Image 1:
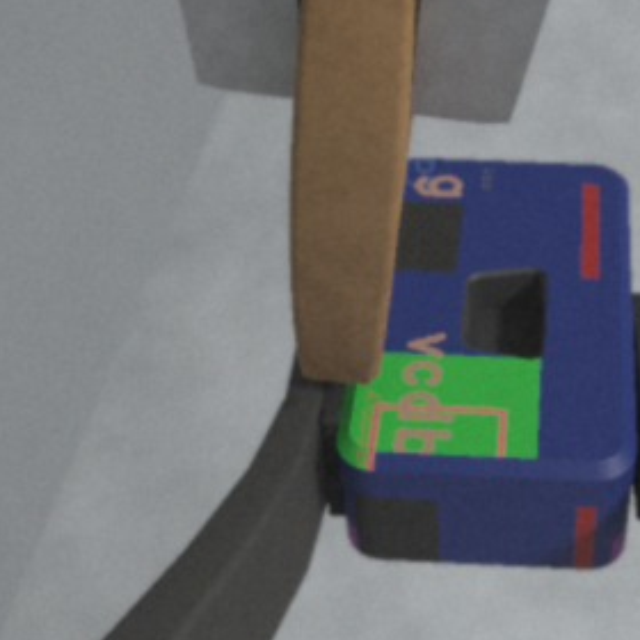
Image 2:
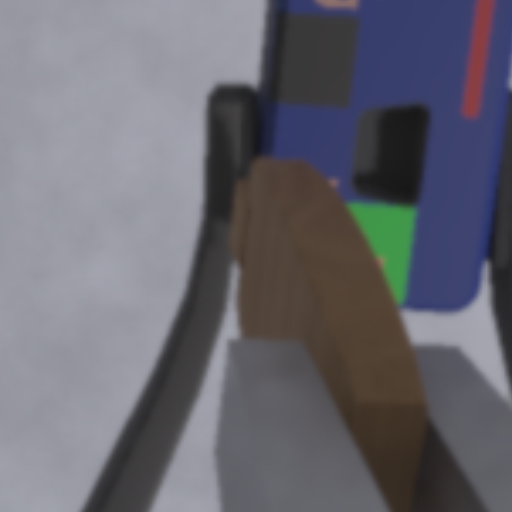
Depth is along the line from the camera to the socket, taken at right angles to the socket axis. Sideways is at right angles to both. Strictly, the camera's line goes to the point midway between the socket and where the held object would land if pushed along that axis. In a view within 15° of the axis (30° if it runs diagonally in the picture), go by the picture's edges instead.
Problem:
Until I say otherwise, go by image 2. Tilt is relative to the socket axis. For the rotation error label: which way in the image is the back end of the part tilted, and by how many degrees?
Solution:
Right, 2°
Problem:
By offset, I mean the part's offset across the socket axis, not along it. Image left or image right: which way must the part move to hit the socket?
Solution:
Image right
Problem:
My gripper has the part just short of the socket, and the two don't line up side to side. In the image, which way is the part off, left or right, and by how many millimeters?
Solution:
Left, 16.9 mm
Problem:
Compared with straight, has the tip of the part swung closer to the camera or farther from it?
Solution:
closer
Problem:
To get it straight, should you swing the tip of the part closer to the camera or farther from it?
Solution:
farther
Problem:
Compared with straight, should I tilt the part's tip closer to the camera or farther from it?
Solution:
Farther from the camera.
